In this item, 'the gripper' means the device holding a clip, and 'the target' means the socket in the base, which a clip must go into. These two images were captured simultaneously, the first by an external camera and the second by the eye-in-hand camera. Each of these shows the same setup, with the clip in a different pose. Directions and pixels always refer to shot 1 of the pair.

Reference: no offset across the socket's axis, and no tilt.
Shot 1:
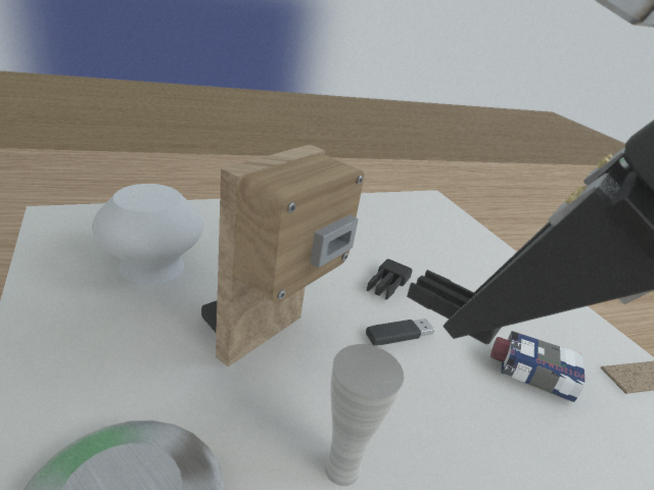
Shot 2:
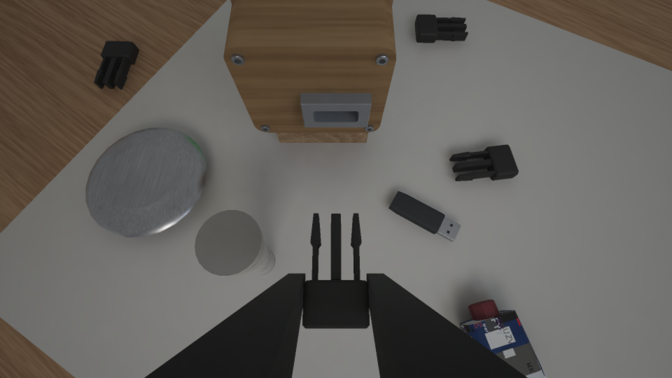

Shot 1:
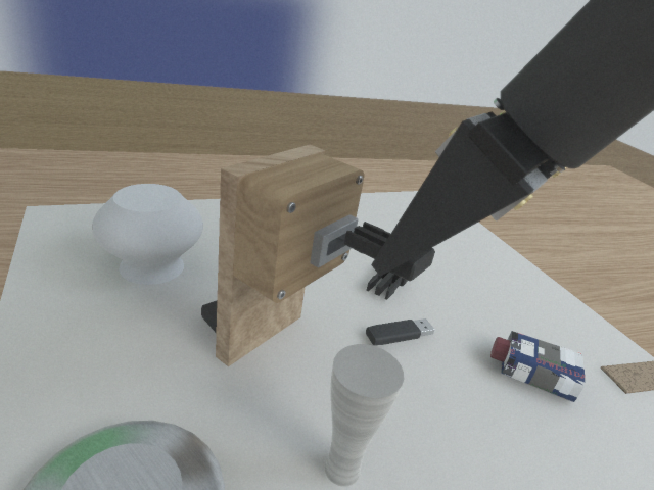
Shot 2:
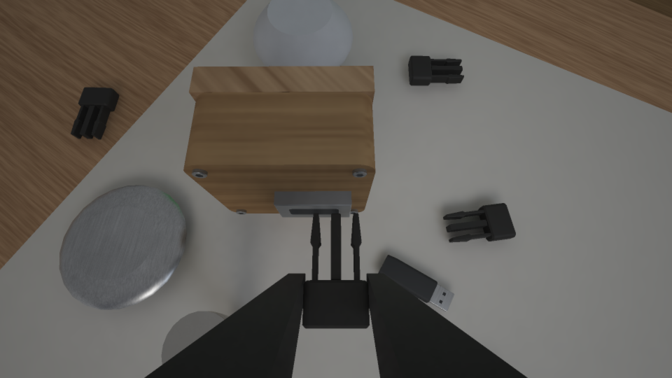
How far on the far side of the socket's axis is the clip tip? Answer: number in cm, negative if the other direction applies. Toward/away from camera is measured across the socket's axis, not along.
0.54
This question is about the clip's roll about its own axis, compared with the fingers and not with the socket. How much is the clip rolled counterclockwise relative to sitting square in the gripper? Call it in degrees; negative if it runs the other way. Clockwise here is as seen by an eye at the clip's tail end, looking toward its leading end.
0
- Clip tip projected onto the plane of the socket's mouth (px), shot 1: (350, 230)
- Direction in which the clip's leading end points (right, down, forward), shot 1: [-0.78, -0.40, 0.48]

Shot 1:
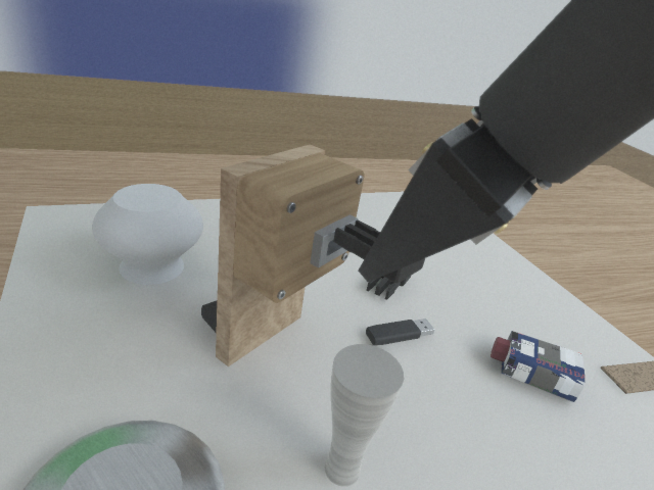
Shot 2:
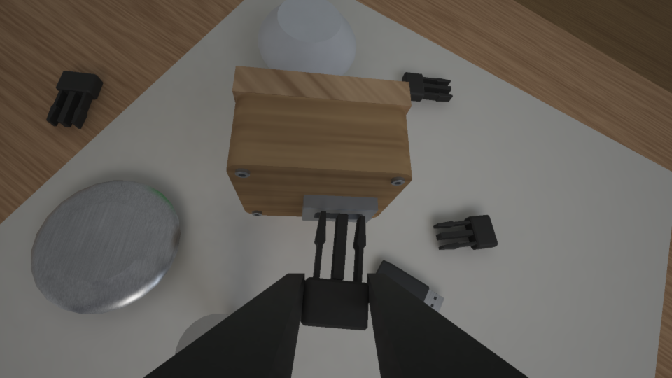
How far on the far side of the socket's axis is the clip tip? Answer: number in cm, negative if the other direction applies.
-0.43
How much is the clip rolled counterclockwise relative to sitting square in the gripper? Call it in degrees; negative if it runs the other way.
-9
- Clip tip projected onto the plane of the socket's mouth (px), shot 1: (342, 228)
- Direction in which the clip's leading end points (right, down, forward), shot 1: [-0.73, -0.44, 0.53]

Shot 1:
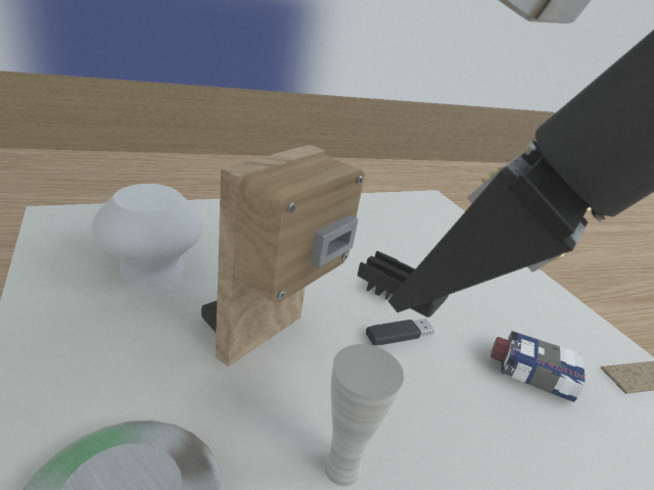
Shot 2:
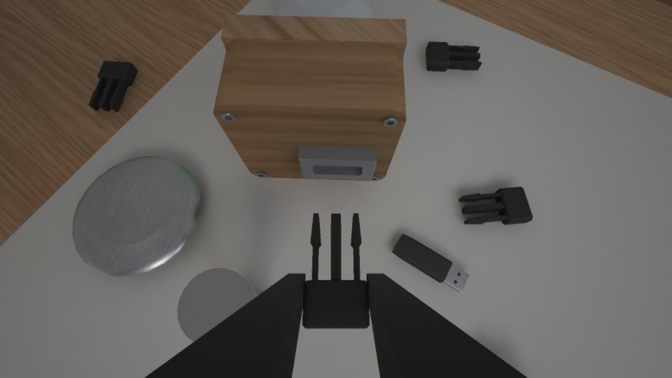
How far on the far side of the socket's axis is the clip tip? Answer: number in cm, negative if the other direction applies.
0.18
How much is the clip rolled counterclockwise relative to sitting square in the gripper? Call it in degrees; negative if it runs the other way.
0
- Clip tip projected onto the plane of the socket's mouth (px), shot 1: (338, 247)
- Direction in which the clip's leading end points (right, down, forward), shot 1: [-0.80, -0.41, 0.44]

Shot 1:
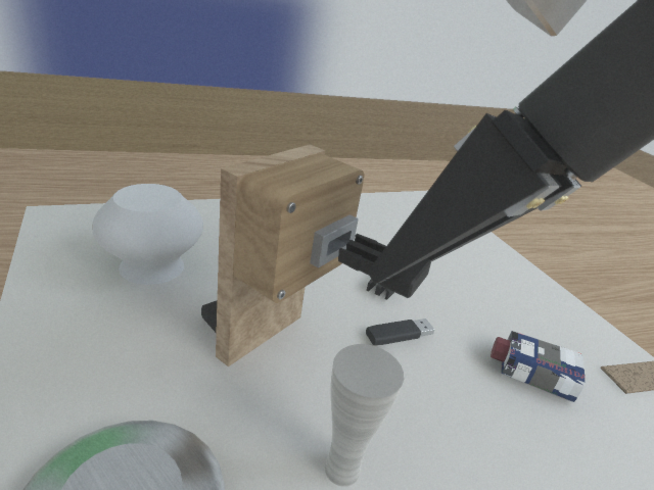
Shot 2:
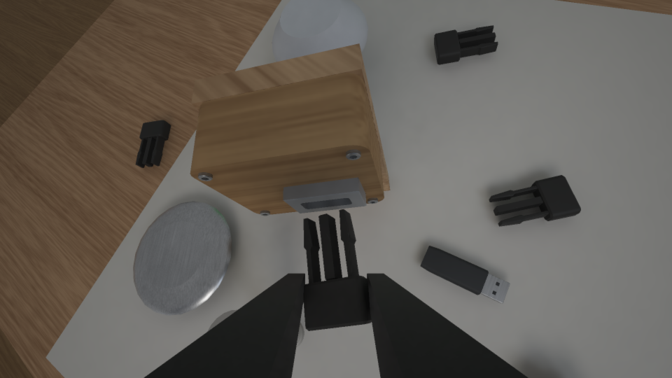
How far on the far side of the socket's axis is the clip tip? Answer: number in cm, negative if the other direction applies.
-0.01
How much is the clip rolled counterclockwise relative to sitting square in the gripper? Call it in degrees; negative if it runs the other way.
22
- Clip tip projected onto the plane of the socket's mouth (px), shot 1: (339, 242)
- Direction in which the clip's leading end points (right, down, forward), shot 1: [-0.83, -0.38, 0.41]
